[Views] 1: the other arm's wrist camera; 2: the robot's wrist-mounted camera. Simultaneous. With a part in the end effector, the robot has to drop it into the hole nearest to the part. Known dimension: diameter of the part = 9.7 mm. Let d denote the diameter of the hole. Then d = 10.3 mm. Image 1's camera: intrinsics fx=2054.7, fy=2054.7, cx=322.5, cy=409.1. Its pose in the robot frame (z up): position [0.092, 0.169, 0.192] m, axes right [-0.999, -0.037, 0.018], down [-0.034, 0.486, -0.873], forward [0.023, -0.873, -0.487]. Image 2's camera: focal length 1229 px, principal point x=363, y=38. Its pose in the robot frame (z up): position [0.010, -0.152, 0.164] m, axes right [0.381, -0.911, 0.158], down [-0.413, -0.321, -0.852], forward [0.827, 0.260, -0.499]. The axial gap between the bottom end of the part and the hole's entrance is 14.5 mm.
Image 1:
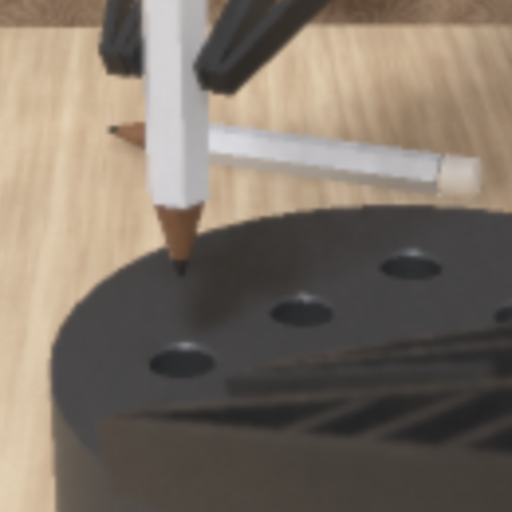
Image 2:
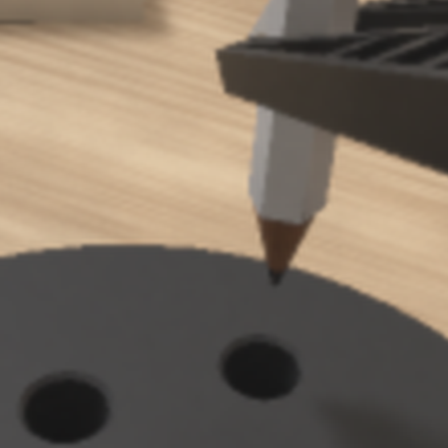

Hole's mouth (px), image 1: x=182, y=359
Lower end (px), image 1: x=180, y=275
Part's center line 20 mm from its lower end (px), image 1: x=177, y=152
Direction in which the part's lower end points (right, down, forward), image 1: [-0.01, 0.86, 0.51]
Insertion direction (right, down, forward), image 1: [-0.02, 0.87, 0.49]
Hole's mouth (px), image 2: x=262, y=366
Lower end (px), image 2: x=275, y=283
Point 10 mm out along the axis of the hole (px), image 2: x=271, y=310
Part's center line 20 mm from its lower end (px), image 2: x=292, y=154
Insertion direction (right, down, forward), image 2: [-0.16, 0.85, 0.50]
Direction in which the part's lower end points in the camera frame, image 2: [-0.14, 0.86, 0.49]
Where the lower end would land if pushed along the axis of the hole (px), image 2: x=261, y=366
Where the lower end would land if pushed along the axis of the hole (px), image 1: x=182, y=360
